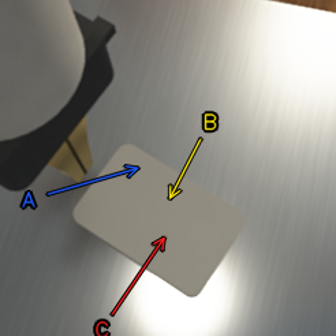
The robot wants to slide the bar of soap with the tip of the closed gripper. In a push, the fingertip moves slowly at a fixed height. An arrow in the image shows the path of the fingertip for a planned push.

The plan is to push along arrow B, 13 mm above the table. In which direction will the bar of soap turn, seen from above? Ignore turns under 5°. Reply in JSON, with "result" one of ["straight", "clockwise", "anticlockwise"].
{"result": "straight"}
